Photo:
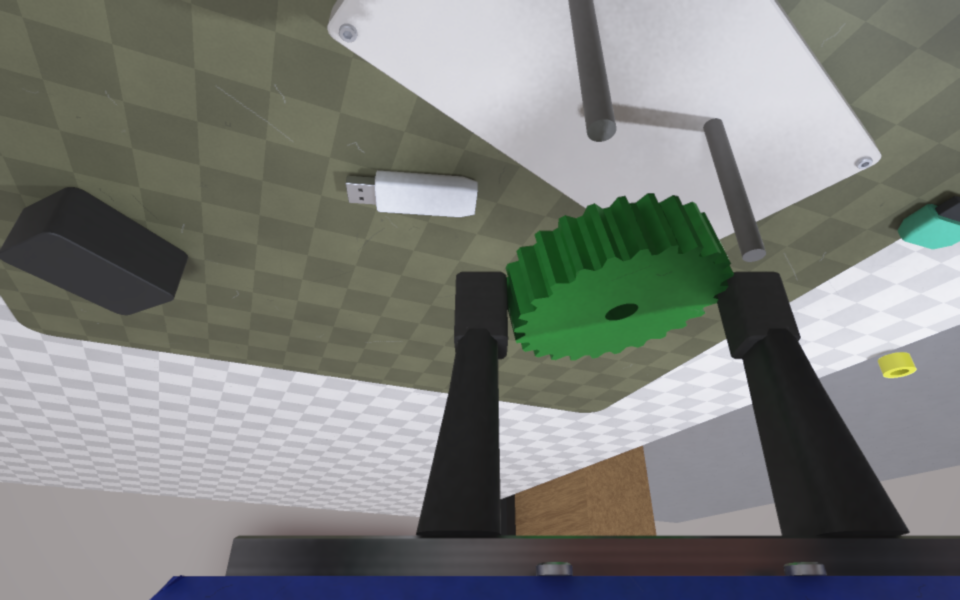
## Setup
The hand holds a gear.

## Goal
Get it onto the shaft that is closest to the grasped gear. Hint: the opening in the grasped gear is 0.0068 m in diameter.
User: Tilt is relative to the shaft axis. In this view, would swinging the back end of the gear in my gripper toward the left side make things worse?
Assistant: No

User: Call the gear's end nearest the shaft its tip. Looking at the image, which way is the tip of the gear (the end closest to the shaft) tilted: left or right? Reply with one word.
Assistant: left

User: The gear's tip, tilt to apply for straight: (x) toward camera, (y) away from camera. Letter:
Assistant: y

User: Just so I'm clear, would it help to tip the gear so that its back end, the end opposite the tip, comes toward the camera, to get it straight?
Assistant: Yes

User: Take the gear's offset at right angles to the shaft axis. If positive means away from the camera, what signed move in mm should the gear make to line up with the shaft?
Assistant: -10 mm

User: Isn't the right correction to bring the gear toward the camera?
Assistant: Yes

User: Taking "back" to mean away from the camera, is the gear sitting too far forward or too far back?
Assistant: too far back

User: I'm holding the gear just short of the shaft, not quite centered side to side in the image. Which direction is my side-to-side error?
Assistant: Leftward.

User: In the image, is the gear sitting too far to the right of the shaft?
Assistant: No

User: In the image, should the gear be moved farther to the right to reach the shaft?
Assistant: Yes
